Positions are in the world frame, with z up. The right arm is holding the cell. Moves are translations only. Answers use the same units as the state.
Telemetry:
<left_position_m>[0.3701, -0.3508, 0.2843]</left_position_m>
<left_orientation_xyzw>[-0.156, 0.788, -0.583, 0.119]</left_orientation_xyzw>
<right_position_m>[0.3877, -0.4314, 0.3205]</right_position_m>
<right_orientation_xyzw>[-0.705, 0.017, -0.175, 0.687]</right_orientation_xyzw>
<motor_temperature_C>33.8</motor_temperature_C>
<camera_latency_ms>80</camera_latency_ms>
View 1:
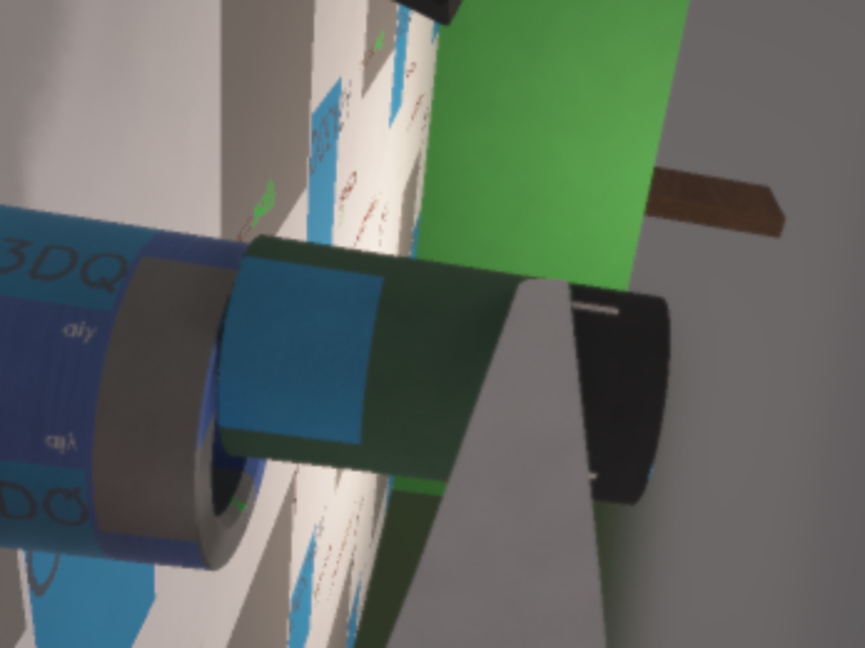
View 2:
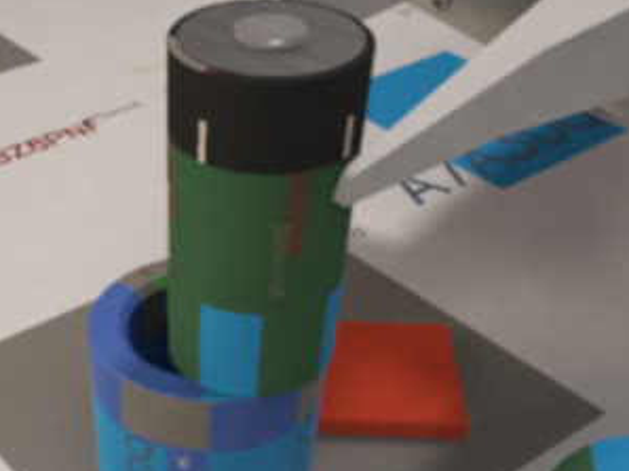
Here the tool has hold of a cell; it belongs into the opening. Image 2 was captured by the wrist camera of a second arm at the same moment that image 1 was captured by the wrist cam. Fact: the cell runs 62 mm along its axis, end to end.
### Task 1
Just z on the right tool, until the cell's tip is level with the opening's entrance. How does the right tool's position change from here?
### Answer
[0.0000, 0.0000, -0.0002]
